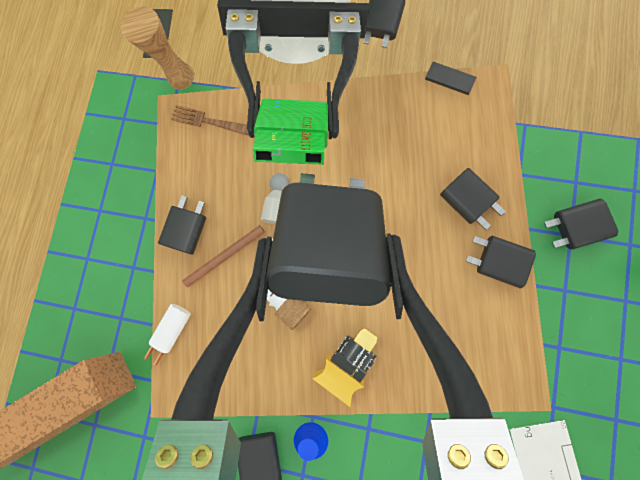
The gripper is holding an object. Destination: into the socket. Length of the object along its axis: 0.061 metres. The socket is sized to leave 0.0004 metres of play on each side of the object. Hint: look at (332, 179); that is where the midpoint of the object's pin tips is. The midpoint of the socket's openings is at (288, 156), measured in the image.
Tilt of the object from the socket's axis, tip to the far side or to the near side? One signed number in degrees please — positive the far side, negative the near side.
-1
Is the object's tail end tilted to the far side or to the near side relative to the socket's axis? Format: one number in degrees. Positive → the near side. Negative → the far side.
-1
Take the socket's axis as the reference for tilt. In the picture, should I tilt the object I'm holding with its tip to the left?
Yes
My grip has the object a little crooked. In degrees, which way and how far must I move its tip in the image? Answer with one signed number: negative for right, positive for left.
2°
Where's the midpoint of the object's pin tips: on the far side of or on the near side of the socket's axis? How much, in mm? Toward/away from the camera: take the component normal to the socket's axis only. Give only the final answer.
far side, 7 mm
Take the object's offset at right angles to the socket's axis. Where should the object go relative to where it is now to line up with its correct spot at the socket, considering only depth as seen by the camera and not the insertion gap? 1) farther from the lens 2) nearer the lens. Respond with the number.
2
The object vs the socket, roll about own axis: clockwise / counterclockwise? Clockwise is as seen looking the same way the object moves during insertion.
clockwise
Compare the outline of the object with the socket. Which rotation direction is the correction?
Counterclockwise
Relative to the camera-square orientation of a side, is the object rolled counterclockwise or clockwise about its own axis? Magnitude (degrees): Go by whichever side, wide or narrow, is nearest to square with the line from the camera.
clockwise, 5 deg
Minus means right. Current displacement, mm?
-20 mm
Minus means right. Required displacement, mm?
20 mm
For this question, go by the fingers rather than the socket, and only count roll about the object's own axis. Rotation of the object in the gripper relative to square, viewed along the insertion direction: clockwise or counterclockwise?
Clockwise
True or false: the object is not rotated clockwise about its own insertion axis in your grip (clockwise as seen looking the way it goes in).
False
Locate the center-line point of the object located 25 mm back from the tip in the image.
(330, 216)
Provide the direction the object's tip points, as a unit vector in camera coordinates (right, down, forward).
[0.05, -0.72, 0.70]
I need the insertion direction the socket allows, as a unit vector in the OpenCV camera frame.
[0.01, -0.70, 0.71]
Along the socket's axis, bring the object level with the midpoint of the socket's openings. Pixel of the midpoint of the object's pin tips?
(332, 172)
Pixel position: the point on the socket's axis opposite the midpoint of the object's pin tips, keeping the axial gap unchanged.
(287, 163)
